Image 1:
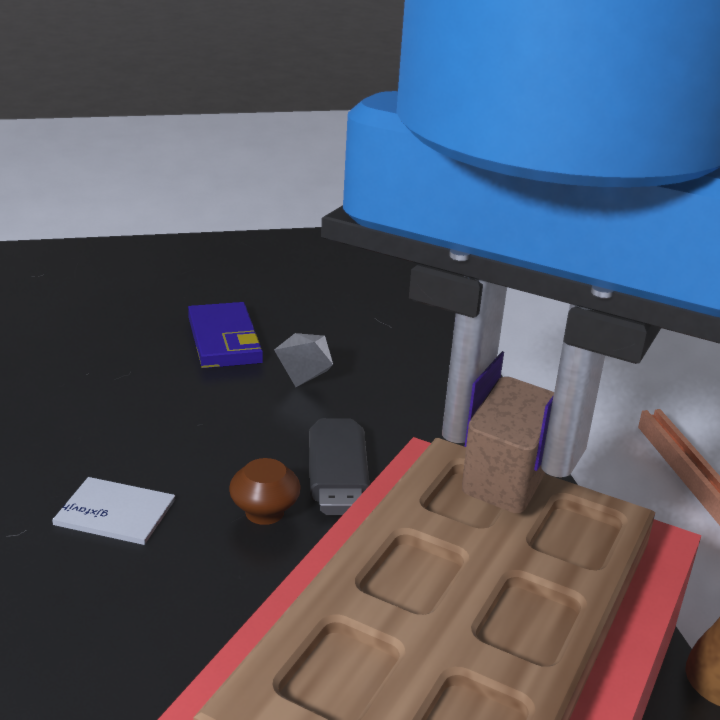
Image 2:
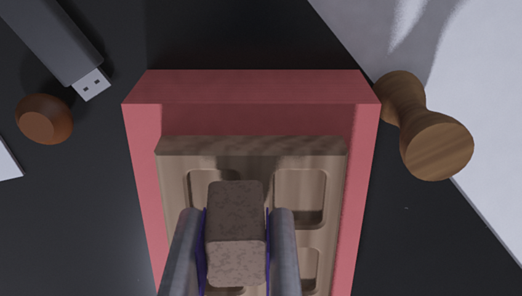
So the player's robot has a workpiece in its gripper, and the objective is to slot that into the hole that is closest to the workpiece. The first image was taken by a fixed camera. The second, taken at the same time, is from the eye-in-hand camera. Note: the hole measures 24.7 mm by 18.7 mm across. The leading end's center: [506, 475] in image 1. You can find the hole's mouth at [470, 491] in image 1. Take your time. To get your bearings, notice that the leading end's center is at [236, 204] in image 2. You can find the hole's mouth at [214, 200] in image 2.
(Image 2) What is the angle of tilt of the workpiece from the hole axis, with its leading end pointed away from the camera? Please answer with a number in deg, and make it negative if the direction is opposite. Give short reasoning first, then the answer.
Leading end at [236, 204]
20 mm back along its center line: [236, 254]
If it were straight, that would be at [232, 247]
The difference has a component of 8.0 px away from the camera
At about 2.5 px/mm, that's 8.0 / 2.5 = 3.2 mm
Its back end leans asin(3.2 / 20) = 9° that way, so its leading end points towards the camera
So: -9
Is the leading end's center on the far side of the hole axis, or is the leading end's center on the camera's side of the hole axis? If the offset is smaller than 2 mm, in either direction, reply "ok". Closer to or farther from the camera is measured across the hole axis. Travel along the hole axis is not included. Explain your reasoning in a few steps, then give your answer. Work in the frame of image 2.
Image 2: leading end at [236, 204], hole at [214, 200]
Image 1: leading end at [506, 475], hole at [470, 491]
Let g be the gap along the axis, d the offset away from image 2's camera, and s the offset to the right in image 2
s ≈ 7.6 mm
In image 2 it looks 0.2 mm out along the axis: 0.62 g + 0.79 d - 0.03 s = 0.2
In image 1 it looks 5.5 mm out along the axis: 0.8 g - 0.54 d - 0.27 s = 5.5
Solving: g = 6.4 mm, d = -4.5 mm
So: Camera's side
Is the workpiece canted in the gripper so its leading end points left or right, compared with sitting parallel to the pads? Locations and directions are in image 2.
Left
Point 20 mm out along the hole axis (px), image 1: [479, 429]
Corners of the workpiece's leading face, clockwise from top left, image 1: [494, 439], [551, 460], [520, 515], [460, 491]
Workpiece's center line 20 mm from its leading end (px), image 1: [514, 420]
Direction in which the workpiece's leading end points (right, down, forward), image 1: [-0.01, 0.77, 0.64]
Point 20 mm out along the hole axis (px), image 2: [208, 240]
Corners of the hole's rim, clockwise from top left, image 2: [184, 171], [240, 171], [241, 227], [191, 227]
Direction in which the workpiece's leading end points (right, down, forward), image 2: [-0.05, -0.64, 0.77]
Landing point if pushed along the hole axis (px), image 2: [237, 193]
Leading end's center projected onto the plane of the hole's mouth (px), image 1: [503, 495]
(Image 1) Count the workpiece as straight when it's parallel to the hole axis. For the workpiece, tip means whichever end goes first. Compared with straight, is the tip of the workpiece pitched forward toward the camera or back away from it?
The tip is pitched back away from the camera.
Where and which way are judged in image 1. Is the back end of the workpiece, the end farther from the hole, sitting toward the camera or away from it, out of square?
Toward the camera
